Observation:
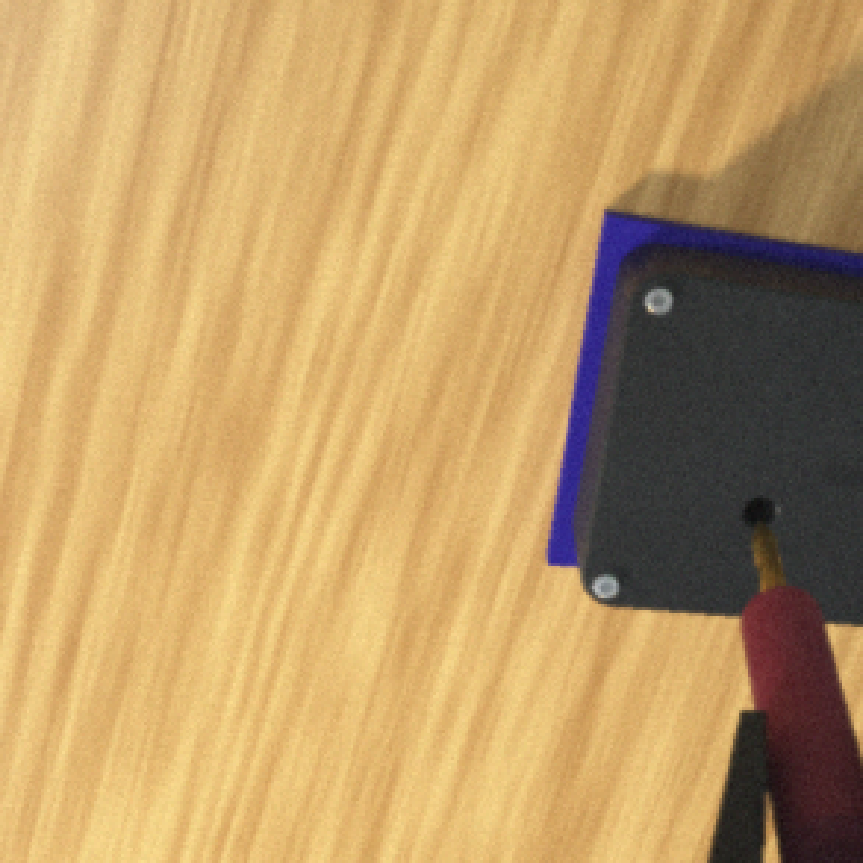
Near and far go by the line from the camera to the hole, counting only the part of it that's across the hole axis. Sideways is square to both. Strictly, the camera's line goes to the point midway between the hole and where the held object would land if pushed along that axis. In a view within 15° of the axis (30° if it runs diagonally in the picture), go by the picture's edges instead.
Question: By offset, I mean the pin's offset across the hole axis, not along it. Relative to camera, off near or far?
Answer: Near

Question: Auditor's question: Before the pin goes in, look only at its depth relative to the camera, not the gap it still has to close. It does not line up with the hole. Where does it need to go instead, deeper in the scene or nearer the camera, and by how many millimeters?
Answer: Deeper in the scene, 13 mm

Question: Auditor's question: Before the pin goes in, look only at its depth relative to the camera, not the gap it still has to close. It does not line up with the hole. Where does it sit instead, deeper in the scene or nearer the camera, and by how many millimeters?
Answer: Nearer the camera, 13 mm

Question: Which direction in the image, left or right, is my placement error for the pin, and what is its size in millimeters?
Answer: Left, 1 mm

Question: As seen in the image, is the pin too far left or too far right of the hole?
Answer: Too far left

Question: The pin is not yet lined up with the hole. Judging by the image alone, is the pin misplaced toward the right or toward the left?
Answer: Toward the left

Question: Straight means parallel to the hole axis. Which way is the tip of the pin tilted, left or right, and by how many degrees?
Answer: Right, 5 degrees
